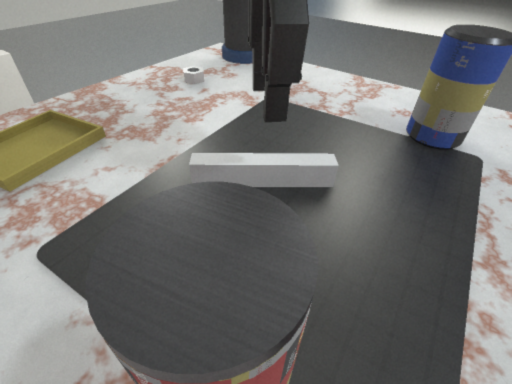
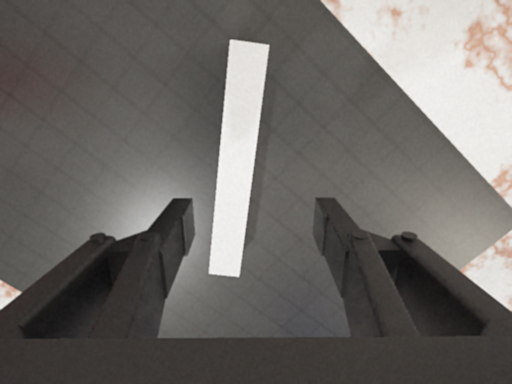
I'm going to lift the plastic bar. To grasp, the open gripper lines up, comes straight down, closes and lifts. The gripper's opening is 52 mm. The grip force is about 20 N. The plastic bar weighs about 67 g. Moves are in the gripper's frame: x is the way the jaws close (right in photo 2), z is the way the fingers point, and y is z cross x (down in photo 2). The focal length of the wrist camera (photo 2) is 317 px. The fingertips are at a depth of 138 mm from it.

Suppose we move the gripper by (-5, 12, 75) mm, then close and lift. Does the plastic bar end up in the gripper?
Yes

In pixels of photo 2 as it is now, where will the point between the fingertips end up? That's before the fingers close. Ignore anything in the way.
(245, 185)
